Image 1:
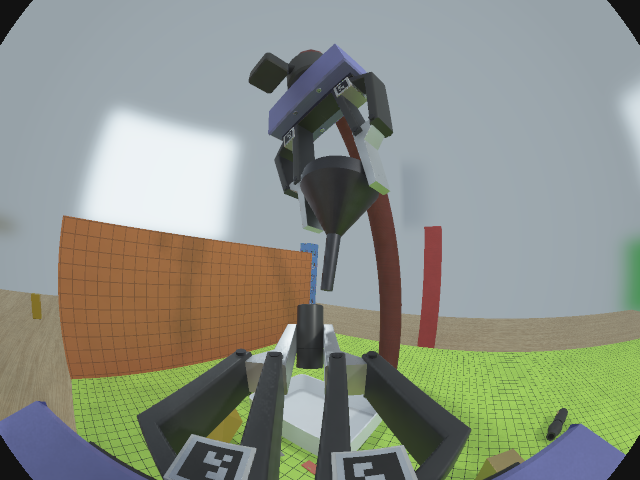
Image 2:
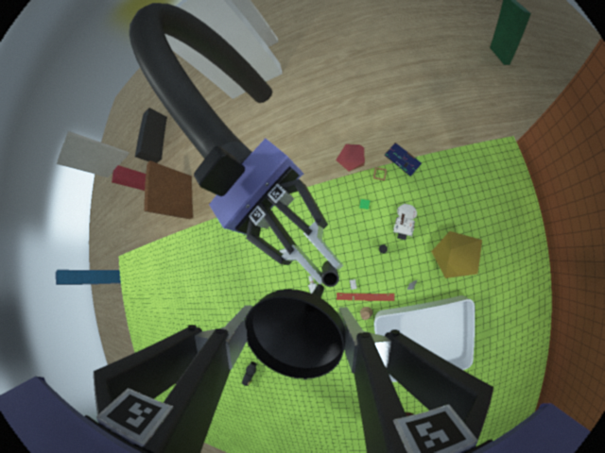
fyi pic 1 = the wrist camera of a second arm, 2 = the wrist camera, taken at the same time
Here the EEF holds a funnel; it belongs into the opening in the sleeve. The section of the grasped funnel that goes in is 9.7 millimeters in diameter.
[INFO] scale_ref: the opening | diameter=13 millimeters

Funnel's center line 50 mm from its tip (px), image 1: [336, 217]
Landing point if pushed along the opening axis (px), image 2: [320, 284]
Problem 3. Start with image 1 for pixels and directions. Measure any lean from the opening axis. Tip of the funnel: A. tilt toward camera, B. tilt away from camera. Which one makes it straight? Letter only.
A
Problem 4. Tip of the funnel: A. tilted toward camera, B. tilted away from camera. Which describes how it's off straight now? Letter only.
B
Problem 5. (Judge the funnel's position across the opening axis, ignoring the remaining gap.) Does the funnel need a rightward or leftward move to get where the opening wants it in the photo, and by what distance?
Leftward, 10 mm
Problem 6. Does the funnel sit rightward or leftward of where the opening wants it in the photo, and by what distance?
Rightward, 10 mm
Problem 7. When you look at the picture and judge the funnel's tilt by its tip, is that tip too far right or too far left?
The tip is too far left.
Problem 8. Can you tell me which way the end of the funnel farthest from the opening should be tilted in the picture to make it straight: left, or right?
Left
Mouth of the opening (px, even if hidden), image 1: [310, 305]
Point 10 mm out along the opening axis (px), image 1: [310, 290]
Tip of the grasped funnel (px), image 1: [326, 290]
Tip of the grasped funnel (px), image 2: [320, 288]
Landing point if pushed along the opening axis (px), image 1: [326, 305]
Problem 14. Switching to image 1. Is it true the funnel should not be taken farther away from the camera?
No
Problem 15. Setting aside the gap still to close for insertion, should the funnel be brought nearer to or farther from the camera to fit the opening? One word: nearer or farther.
farther
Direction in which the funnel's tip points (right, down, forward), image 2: [0.27, -0.12, 0.96]
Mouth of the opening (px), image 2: [330, 279]
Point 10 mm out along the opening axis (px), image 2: [330, 282]
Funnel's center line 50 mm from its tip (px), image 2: [305, 316]
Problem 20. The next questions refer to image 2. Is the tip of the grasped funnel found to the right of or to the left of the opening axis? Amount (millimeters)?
Left, 9 mm
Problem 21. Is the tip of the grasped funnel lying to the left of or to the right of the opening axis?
Left
